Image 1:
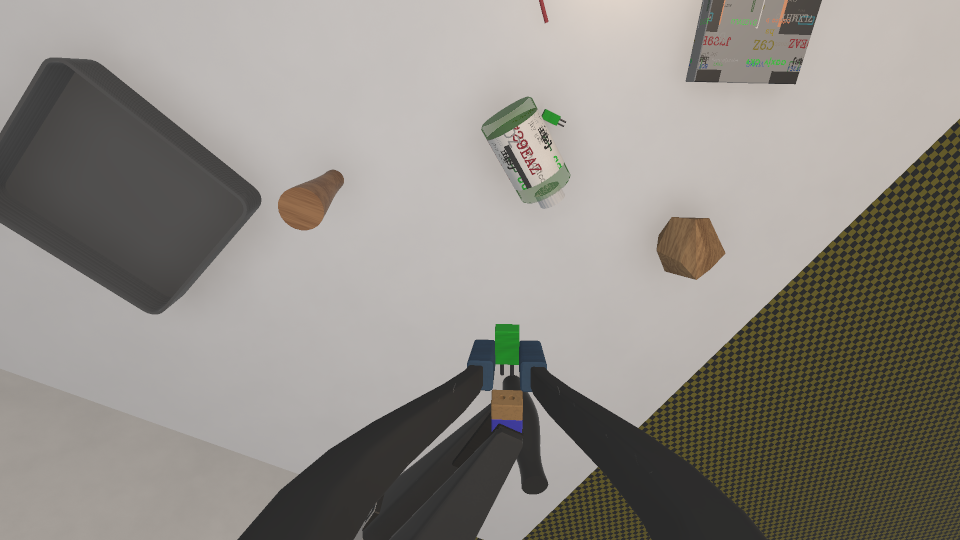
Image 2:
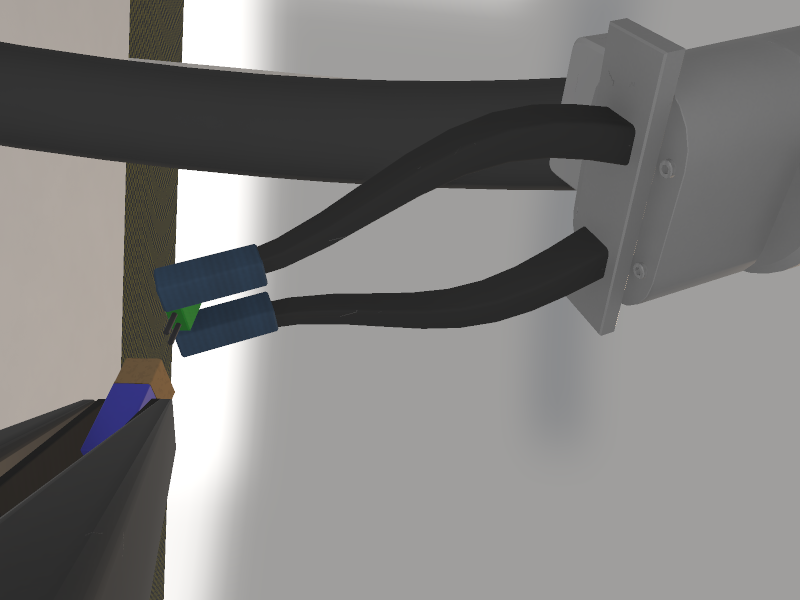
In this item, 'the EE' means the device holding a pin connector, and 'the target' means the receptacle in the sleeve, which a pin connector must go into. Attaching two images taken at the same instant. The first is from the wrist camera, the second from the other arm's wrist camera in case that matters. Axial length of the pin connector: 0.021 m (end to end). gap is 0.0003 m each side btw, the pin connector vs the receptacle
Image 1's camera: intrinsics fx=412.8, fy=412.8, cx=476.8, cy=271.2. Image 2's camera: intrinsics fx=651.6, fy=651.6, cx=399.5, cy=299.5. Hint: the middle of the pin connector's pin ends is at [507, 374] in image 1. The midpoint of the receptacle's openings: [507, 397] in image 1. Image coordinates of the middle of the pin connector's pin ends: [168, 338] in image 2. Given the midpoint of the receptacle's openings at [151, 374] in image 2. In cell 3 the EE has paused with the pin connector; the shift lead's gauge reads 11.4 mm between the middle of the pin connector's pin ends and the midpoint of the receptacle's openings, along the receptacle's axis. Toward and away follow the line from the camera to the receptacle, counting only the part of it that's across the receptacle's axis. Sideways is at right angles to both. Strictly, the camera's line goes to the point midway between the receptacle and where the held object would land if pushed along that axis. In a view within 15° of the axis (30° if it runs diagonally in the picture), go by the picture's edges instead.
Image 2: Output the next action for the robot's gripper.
It's lined up and straight, so push it straight in.

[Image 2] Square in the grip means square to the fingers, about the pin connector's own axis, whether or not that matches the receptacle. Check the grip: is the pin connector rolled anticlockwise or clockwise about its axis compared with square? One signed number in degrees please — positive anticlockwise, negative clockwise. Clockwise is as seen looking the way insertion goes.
0
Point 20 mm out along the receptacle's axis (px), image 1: [507, 355]
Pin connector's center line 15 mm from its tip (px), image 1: [507, 341]
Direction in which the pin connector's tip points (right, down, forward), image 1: [0.03, 0.87, 0.50]
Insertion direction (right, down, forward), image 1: [0.03, 0.87, 0.50]
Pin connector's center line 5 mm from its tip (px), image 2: [174, 323]
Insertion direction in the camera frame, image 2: [-0.06, 0.67, -0.74]
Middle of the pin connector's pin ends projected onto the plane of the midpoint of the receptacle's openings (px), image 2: [151, 374]
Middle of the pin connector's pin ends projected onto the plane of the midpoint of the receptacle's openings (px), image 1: [507, 397]

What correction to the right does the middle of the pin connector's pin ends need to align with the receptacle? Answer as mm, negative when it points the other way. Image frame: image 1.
0.0
